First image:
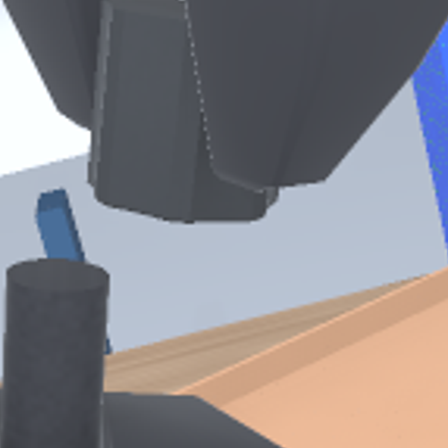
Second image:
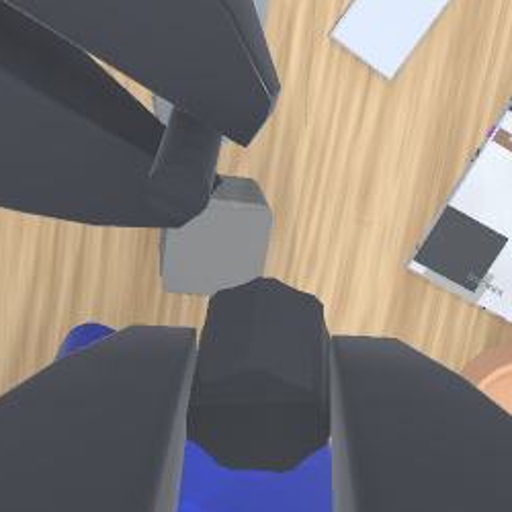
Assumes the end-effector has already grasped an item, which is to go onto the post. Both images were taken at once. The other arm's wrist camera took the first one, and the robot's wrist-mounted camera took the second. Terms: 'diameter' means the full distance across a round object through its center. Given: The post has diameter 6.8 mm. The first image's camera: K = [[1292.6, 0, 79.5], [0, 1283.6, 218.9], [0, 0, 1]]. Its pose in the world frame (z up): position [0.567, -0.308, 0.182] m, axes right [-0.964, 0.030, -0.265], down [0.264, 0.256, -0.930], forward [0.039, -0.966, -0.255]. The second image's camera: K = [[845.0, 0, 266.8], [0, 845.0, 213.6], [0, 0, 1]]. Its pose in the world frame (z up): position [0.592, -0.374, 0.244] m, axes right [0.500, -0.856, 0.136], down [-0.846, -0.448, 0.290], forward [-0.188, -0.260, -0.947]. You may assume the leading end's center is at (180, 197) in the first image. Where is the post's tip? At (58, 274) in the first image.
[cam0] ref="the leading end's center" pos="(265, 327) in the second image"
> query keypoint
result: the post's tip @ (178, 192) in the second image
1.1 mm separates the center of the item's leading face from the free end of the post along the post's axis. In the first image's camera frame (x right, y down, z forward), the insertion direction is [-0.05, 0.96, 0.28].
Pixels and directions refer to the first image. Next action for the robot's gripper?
Shift the item 8.4 mm left and 17.5 mm towards the camera. Then guide it straight on.
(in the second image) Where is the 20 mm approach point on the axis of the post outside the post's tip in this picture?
(146, 311)
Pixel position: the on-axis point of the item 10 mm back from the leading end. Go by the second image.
(259, 390)
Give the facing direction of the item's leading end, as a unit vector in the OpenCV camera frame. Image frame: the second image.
[0.07, -0.55, 0.83]
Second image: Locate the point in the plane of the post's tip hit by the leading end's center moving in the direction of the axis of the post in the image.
(266, 321)
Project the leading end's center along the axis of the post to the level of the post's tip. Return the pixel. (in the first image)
(179, 210)
